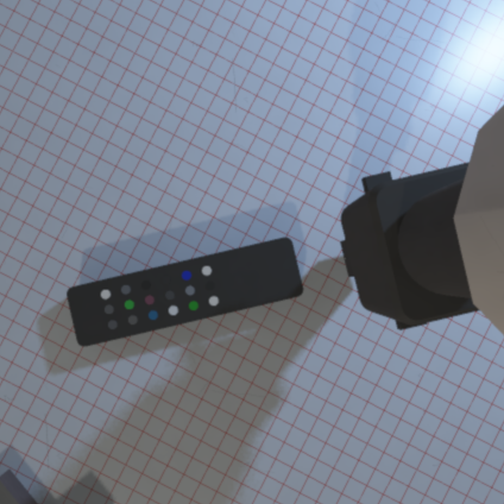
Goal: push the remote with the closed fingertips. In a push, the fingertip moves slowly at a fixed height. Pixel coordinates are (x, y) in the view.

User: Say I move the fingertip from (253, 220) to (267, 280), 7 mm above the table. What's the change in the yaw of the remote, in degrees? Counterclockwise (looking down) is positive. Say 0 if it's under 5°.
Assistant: -23
